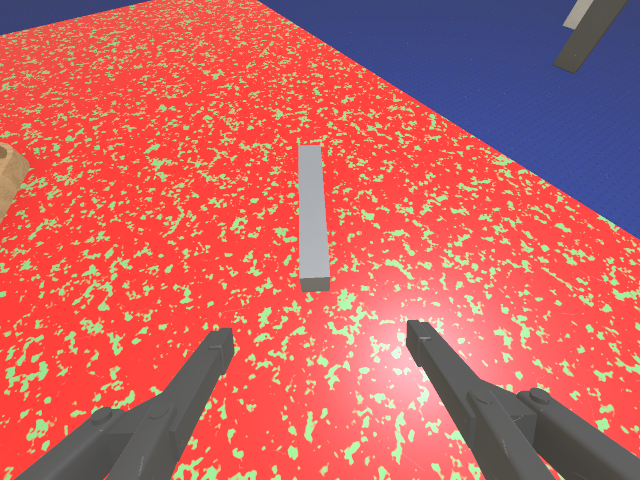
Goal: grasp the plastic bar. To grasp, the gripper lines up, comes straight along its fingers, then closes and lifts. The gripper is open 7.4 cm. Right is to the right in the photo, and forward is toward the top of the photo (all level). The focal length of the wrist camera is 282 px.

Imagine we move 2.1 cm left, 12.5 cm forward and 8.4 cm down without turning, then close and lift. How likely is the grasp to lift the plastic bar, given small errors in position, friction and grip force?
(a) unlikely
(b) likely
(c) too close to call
b

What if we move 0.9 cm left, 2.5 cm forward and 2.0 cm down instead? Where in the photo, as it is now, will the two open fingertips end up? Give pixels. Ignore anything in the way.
(234, 300) and (372, 295)

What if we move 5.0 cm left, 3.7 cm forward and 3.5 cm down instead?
(178, 291) and (300, 286)
